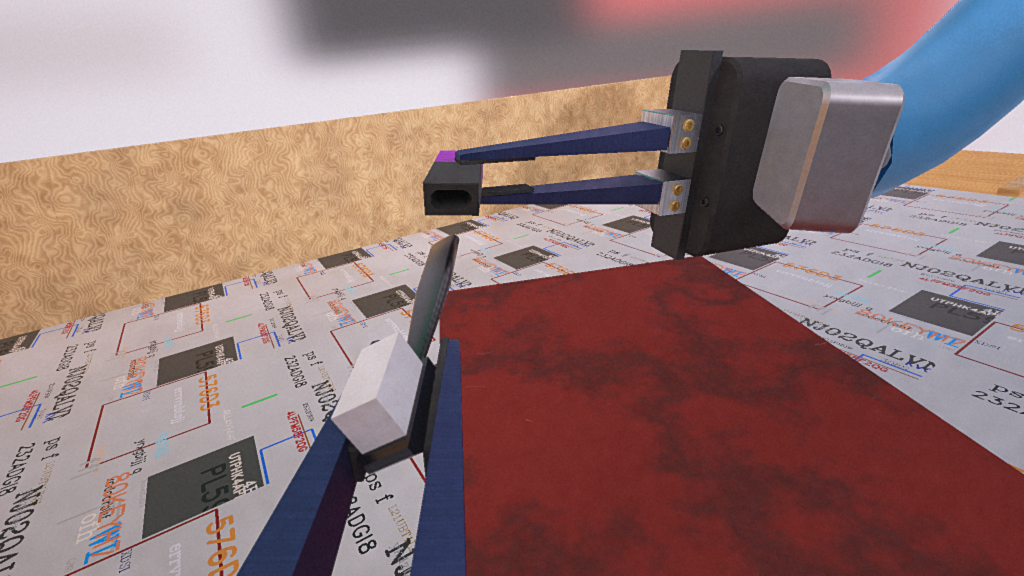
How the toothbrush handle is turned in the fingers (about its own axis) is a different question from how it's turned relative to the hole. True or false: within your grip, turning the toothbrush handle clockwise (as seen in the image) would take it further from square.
False

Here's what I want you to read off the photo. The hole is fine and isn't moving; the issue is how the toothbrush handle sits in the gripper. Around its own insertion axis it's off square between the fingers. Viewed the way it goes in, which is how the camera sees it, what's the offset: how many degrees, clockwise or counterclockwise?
28.4 degrees counterclockwise

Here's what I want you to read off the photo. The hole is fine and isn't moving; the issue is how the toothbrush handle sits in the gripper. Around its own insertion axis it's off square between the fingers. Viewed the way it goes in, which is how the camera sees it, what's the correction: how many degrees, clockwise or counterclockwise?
28.4 degrees clockwise

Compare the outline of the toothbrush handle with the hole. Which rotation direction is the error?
Counterclockwise

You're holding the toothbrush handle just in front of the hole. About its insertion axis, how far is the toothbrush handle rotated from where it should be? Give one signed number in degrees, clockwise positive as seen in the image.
-28.4°

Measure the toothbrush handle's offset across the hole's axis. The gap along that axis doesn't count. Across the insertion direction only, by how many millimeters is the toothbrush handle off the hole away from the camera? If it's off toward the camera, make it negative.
+14 mm

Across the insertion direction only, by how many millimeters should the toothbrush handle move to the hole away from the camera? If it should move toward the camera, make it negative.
-14 mm
